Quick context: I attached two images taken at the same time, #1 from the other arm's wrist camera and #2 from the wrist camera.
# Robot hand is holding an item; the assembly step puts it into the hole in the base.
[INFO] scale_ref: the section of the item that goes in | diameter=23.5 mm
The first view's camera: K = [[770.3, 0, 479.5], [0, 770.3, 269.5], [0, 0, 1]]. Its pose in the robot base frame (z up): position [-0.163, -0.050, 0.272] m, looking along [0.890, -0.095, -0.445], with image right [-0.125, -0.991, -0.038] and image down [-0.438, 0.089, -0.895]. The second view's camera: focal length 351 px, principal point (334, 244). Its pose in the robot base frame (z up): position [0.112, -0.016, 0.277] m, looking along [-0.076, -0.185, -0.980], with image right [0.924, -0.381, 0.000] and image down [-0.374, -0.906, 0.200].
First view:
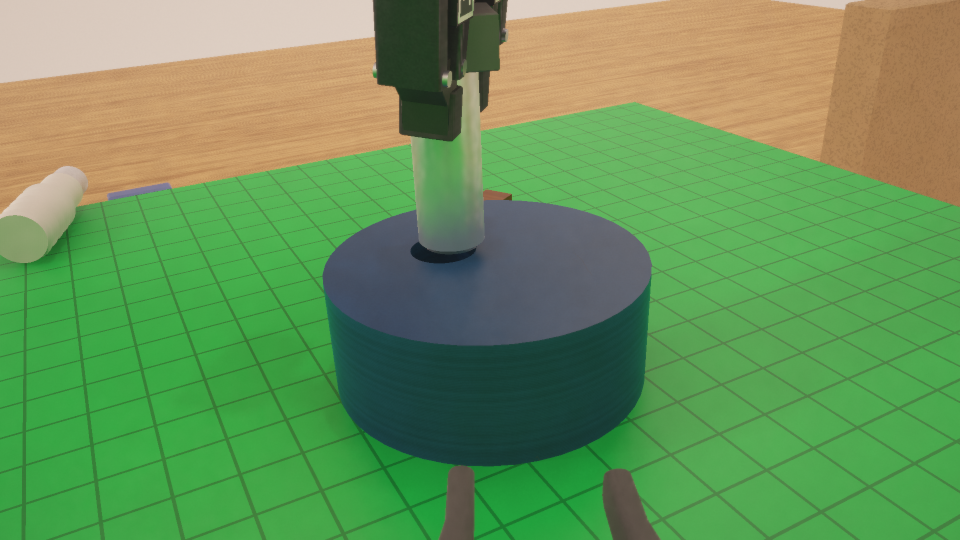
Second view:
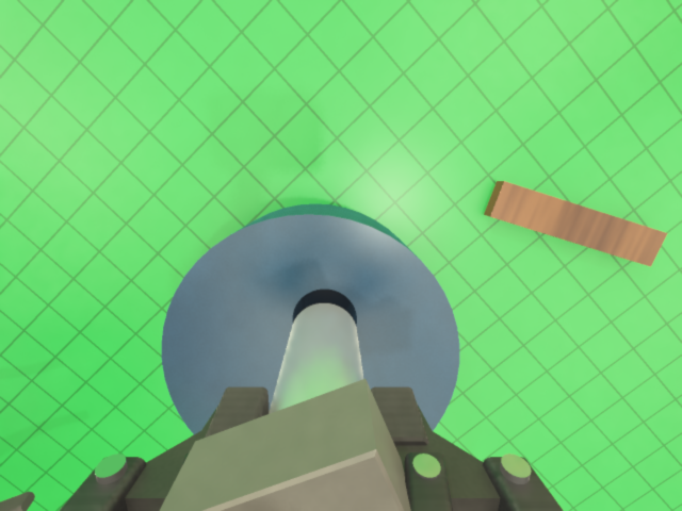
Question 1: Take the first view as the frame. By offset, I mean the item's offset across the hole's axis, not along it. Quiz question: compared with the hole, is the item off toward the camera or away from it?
Toward it
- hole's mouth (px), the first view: (443, 248)
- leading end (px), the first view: (452, 242)
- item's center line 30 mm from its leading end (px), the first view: (447, 162)
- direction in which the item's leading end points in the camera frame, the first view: [0.04, 0.89, 0.44]
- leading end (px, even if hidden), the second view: (324, 331)
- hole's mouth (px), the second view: (324, 319)
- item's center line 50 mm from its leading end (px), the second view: (318, 430)
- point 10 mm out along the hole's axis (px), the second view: (323, 331)
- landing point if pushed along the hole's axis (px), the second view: (324, 328)
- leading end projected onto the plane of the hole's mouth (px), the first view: (452, 249)
